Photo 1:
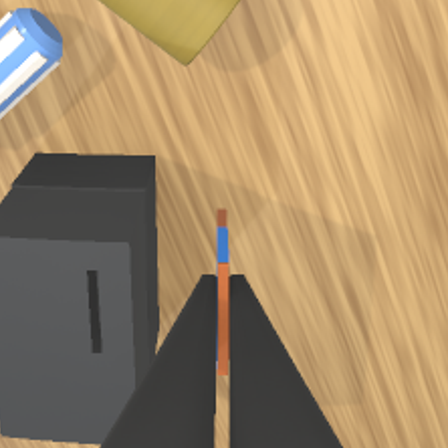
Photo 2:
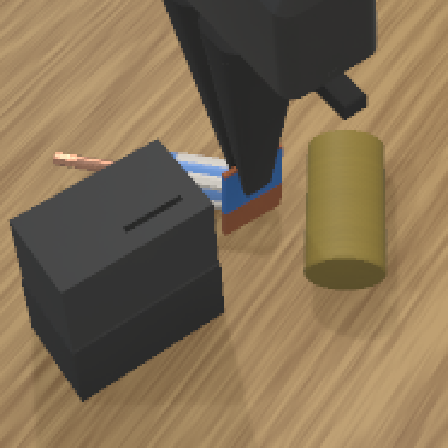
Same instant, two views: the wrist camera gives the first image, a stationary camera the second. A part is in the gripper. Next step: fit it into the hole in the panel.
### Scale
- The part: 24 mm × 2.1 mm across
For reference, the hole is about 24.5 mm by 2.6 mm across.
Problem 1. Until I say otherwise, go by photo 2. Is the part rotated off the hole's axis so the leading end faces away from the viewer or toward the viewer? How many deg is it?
Toward, 0.5°
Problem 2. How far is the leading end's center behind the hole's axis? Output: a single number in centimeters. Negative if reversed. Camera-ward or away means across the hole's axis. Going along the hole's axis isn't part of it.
-1.71
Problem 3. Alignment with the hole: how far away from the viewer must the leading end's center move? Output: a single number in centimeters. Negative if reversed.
1.71
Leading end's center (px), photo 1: (221, 257)
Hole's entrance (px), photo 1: (94, 312)
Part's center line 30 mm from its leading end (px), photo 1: (223, 317)
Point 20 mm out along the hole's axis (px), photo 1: (81, 353)
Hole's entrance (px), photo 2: (153, 213)
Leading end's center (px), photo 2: (251, 218)
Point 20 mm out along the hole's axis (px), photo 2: (148, 178)
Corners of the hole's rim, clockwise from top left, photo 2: (122, 228), (179, 195), (183, 199), (126, 232)
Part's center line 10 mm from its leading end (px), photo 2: (252, 200)
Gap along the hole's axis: 1.28 cm
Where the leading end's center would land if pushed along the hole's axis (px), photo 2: (253, 240)
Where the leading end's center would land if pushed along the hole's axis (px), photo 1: (221, 235)
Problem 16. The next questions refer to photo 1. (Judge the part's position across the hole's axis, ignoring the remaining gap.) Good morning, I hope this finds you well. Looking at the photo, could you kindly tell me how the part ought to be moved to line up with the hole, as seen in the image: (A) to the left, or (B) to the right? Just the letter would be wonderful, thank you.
A
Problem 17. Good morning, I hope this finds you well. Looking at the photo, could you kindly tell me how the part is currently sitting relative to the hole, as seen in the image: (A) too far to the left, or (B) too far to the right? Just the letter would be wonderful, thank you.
B
